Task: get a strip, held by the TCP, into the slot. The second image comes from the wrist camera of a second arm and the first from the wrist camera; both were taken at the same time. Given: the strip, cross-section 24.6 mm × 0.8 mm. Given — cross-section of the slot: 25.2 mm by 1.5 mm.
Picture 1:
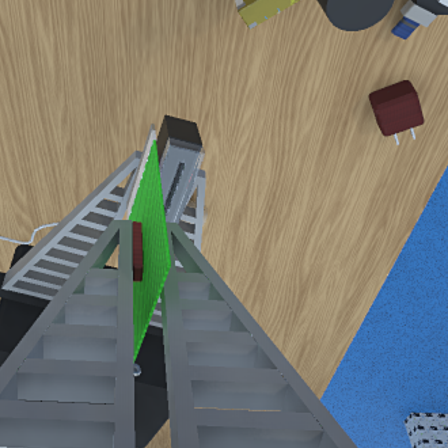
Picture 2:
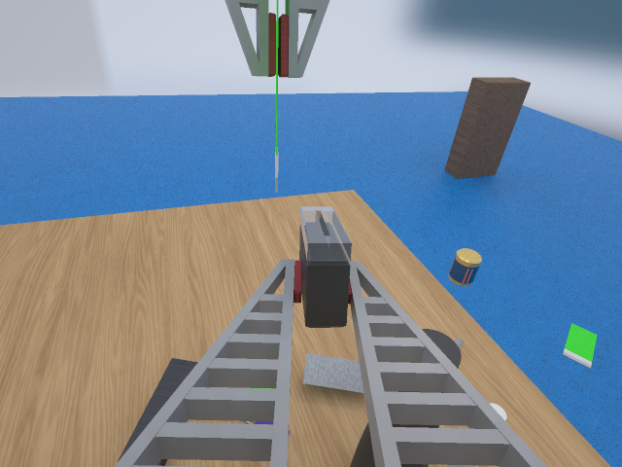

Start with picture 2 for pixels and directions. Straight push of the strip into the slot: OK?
Not yet. Move the strip 13.5 mm right and 12.3 mm closer to the camera. Then guide it straight in.
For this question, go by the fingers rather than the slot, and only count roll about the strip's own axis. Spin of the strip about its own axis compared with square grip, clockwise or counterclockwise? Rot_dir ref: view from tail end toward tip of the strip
clockwise
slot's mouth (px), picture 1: [169, 200]
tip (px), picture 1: [140, 164]
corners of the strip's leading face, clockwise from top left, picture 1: [151, 124], [154, 124], [129, 202], [127, 201]
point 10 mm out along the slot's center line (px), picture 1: [171, 218]
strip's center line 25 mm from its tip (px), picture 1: [142, 215]
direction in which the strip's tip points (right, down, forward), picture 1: [0.00, -0.45, 0.89]
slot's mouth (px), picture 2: [322, 221]
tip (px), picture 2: [276, 184]
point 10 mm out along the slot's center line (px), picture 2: [323, 185]
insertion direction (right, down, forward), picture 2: [-0.02, 0.95, 0.30]
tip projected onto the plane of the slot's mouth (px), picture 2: [276, 209]
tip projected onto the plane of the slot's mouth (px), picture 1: [139, 151]
